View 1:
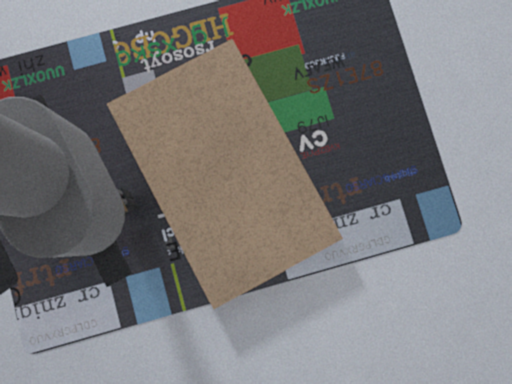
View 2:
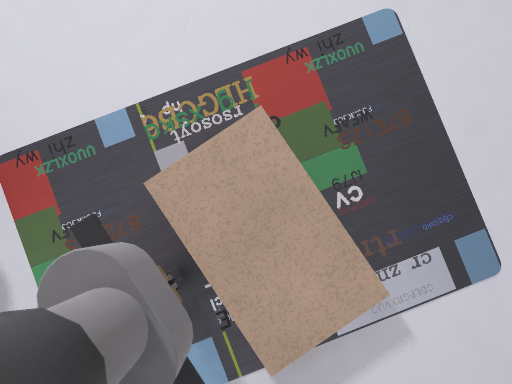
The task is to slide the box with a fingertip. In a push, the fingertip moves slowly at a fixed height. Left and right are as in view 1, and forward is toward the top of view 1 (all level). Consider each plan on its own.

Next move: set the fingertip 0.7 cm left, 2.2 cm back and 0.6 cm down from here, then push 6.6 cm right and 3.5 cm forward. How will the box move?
It slides along with almost no turn.

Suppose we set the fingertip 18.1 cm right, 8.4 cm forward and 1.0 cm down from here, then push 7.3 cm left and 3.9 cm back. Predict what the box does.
It slides along with almost no turn.

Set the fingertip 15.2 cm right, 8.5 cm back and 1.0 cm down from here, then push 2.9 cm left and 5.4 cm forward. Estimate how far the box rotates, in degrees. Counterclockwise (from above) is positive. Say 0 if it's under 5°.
0

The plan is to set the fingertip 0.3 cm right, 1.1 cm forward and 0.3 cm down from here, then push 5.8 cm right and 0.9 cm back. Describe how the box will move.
It slides, and turns counterclockwise by about 10° (seen from above).

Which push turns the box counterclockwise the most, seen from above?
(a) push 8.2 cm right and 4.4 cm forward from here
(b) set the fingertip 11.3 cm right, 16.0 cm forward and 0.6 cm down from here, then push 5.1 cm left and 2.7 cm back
(b)

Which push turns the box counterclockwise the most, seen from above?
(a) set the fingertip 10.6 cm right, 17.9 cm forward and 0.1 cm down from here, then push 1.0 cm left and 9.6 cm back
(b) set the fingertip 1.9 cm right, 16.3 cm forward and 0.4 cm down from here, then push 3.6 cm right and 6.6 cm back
(a)

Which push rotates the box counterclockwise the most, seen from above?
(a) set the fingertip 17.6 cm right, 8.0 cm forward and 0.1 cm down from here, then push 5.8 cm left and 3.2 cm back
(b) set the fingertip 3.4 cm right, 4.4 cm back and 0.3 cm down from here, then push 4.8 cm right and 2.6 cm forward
(b)

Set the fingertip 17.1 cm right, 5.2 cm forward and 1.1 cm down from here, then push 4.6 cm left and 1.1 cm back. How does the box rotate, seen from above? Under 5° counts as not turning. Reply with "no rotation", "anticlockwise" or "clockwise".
no rotation

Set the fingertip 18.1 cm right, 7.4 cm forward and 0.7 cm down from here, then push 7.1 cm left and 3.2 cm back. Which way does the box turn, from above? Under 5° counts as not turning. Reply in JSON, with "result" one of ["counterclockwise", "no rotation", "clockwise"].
{"result": "no rotation"}

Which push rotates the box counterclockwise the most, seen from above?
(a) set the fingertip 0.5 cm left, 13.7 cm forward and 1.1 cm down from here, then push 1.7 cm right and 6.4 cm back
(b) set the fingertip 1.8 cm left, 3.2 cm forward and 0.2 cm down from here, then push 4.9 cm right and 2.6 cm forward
(a)

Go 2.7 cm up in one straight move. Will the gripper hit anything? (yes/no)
no
